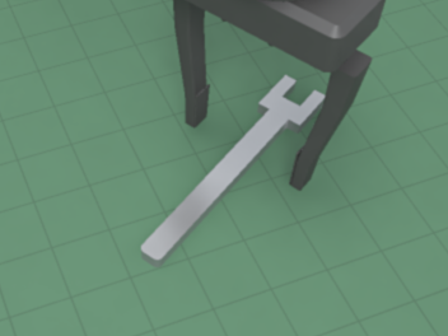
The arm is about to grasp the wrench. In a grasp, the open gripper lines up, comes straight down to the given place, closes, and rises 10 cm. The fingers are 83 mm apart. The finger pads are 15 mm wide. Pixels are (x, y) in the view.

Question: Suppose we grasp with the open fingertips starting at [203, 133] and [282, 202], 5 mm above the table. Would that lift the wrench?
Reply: Yes
